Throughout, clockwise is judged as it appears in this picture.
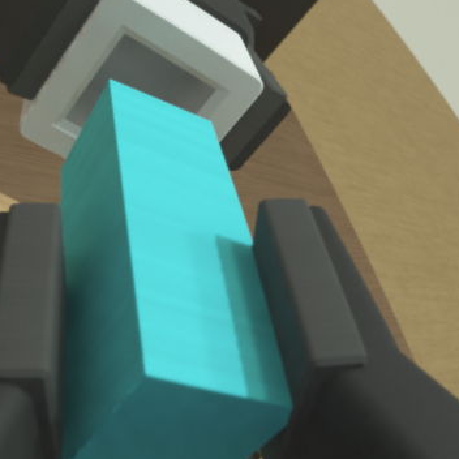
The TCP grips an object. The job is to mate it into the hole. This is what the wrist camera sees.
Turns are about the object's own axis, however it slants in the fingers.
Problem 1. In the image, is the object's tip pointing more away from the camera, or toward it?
away
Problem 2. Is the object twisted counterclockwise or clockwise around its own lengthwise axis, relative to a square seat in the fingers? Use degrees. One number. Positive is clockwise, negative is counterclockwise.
27
